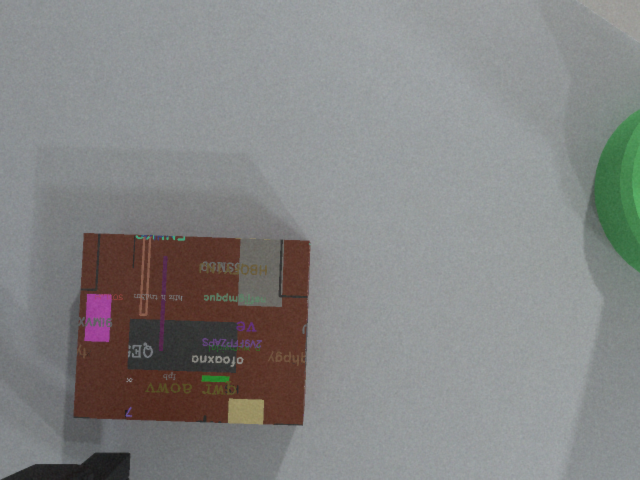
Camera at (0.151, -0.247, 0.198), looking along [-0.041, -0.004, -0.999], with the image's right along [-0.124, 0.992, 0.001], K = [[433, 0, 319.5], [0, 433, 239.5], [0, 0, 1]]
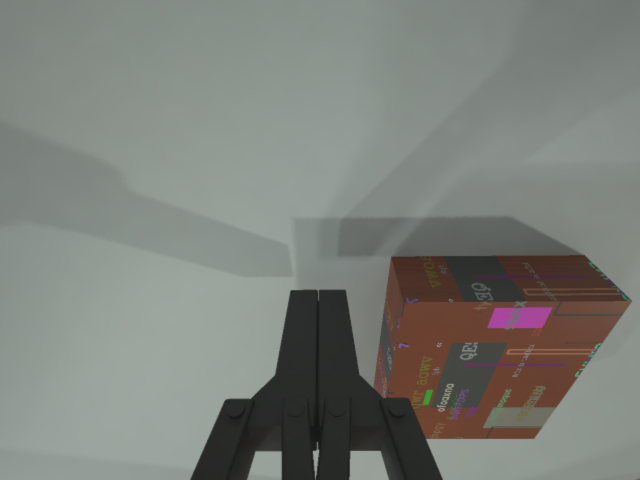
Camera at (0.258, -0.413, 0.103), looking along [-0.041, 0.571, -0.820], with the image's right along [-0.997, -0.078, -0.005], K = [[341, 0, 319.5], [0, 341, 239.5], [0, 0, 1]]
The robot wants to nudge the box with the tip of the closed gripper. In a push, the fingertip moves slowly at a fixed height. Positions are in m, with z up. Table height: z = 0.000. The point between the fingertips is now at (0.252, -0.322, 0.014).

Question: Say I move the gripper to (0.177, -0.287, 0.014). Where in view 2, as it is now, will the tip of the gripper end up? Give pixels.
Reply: (485, 371)

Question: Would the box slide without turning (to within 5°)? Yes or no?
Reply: Yes

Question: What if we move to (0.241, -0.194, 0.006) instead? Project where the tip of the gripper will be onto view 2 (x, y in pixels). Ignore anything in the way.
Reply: (321, 446)

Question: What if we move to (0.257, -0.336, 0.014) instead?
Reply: (308, 273)
